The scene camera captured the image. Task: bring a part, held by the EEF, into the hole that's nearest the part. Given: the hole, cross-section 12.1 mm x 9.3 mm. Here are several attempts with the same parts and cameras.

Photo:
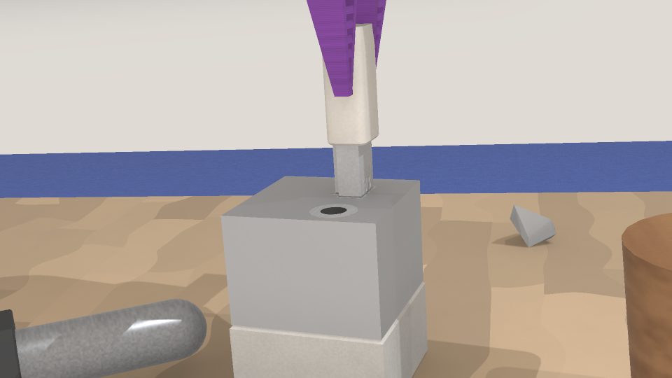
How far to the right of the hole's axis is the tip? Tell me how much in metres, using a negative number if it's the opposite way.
0.000
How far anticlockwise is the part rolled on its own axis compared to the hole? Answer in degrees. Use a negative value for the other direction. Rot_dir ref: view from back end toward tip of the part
0
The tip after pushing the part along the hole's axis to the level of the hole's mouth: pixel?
(356, 192)
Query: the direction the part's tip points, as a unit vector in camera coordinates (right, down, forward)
[0.06, 0.97, 0.25]

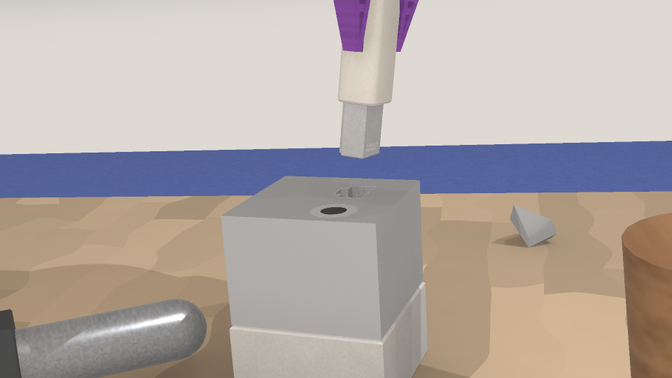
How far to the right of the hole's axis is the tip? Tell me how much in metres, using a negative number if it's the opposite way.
0.002
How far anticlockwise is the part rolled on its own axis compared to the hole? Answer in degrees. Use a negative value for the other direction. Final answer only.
-6
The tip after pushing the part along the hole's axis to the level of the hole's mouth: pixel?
(362, 192)
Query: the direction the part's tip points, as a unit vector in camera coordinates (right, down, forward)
[-0.08, 0.97, 0.21]
